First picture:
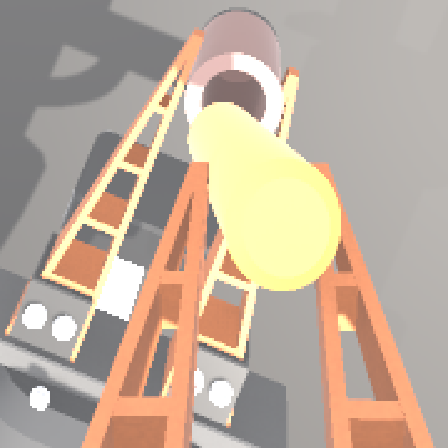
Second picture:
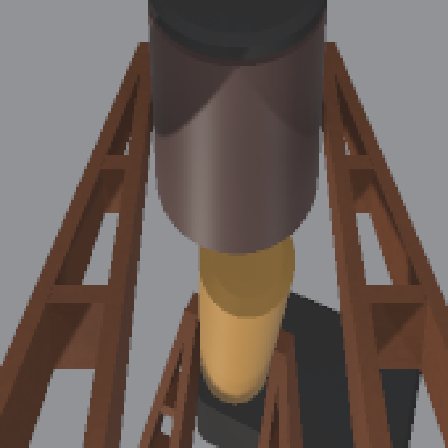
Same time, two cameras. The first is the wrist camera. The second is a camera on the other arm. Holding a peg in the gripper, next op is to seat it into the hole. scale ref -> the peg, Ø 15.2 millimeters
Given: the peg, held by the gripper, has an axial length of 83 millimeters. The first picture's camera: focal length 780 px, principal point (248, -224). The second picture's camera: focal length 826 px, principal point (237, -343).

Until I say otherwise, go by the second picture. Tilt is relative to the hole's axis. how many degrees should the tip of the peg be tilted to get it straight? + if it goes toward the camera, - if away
-19°
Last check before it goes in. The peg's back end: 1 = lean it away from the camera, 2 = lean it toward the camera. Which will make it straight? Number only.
2
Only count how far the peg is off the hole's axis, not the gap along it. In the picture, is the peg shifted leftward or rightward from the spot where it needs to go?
It's shifted rightward.
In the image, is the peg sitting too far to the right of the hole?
Yes
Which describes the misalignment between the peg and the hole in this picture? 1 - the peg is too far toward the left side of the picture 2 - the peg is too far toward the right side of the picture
2
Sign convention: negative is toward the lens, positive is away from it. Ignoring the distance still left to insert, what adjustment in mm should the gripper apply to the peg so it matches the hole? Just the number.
2
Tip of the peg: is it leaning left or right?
Right.
